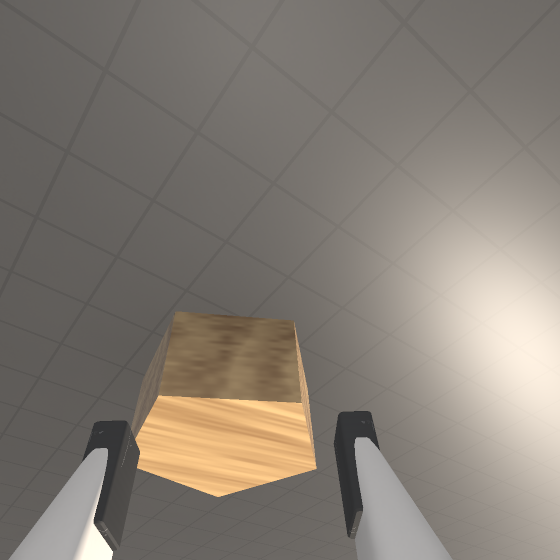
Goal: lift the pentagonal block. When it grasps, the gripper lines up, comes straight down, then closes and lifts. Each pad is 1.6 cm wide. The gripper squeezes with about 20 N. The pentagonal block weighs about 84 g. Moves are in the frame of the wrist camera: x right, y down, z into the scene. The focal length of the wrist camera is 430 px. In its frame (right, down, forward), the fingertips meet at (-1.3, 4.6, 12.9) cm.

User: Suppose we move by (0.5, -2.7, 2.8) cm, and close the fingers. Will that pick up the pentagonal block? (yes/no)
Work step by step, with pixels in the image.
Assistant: Open fingertips: (174, 334) and (339, 329)
Their height above the table: 1.2 cm
Way in: a finger hits the pentagonal block at (163, 410).
Answer: no
